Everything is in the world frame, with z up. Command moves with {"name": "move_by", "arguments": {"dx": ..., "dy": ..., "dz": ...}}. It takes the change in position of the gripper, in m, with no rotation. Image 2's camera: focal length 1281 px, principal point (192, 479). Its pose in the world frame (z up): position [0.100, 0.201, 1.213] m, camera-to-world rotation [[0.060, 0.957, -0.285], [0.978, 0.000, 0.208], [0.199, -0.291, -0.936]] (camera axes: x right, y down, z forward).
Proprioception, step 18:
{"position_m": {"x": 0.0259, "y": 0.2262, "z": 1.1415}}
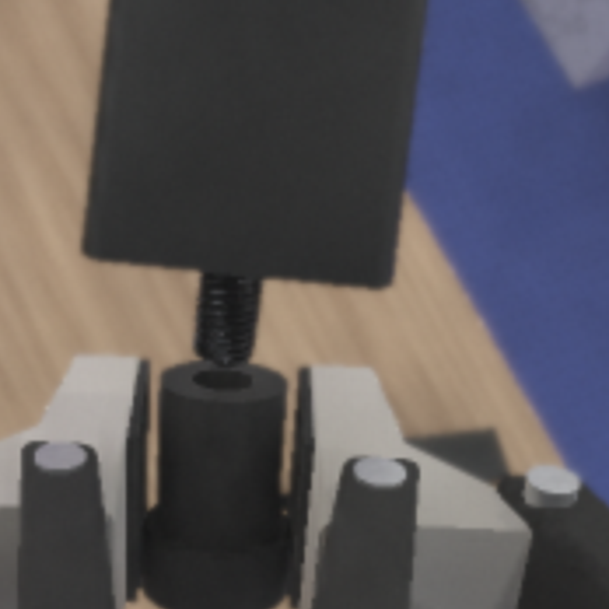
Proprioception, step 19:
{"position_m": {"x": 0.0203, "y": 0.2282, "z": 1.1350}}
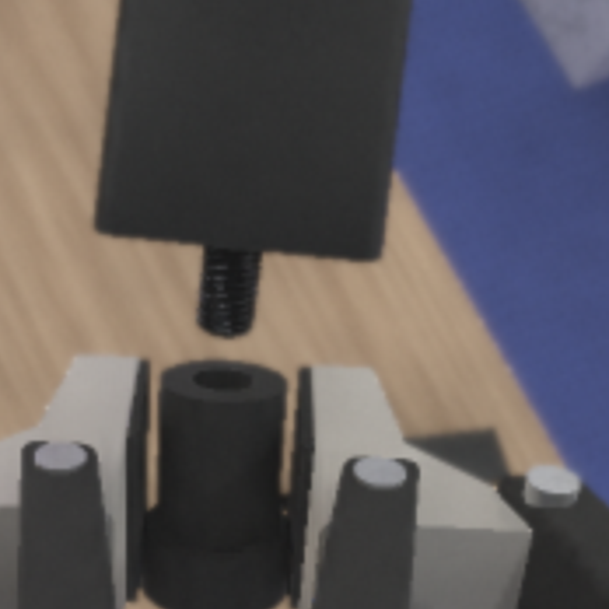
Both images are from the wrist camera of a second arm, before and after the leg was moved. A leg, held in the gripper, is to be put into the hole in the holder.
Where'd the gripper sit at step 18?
{"x": 0.0259, "y": 0.2262, "z": 1.1415}
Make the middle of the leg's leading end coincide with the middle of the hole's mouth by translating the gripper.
{"name": "move_by", "arguments": {"dx": 0.0044, "dy": 0.0005, "dz": -0.0037}}
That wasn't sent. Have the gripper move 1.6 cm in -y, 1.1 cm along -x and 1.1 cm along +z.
{"name": "move_by", "arguments": {"dx": -0.0110, "dy": -0.0160, "dz": 0.0110}}
